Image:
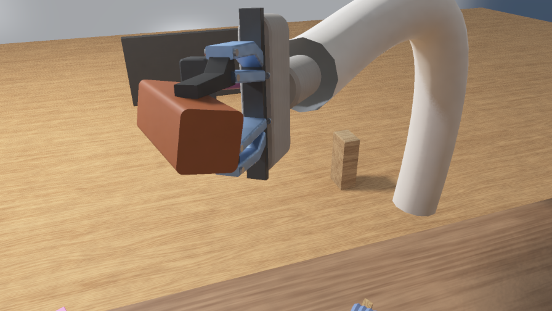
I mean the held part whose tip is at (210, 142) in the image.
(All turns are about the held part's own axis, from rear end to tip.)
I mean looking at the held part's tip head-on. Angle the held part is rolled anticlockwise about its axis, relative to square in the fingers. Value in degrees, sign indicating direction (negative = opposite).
-10
